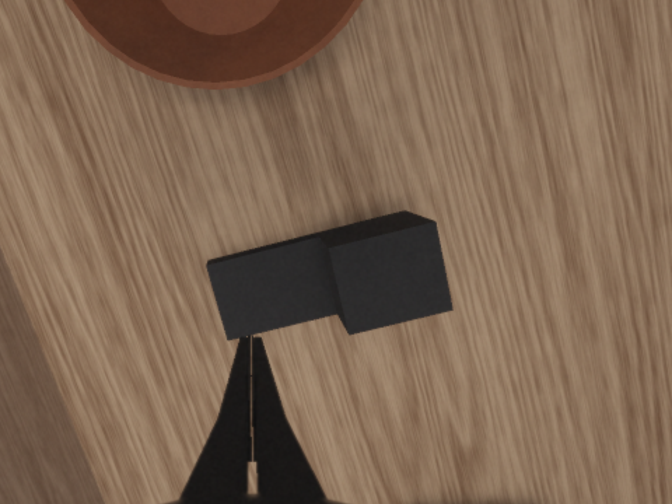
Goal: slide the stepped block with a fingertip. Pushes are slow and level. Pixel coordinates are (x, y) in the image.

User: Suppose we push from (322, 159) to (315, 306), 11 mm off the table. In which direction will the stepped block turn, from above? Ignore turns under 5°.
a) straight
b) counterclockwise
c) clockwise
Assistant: b
